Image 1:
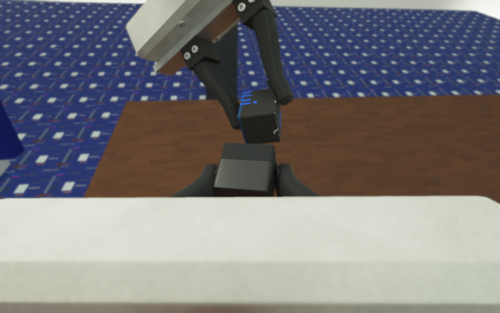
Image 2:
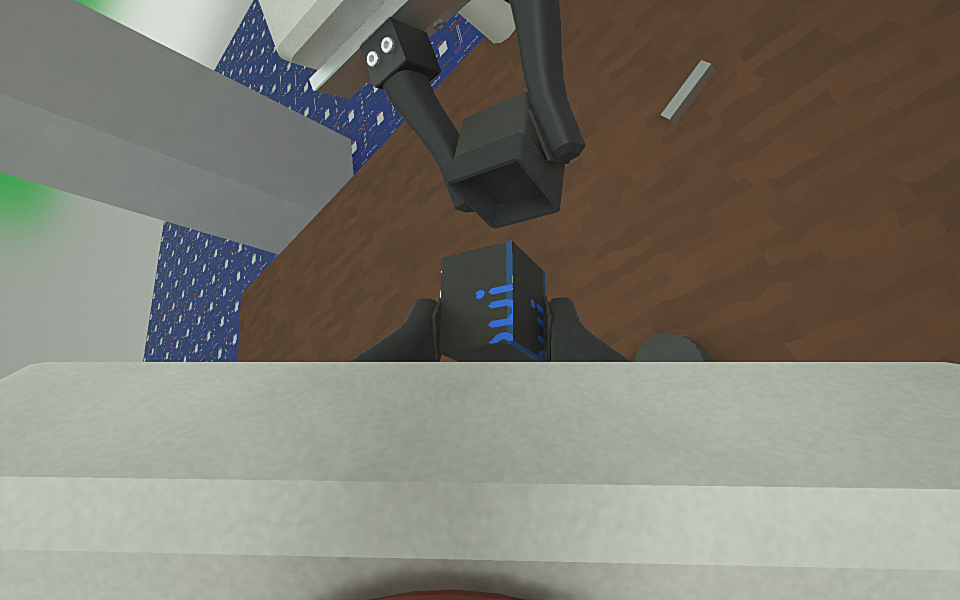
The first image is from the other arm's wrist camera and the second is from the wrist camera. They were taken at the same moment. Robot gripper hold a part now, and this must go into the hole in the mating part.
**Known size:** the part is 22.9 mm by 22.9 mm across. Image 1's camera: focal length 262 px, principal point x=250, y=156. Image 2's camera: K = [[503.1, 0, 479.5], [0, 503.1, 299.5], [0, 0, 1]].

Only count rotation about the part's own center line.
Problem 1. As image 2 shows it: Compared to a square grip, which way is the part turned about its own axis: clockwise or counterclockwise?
Counterclockwise
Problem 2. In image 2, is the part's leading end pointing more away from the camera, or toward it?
Away
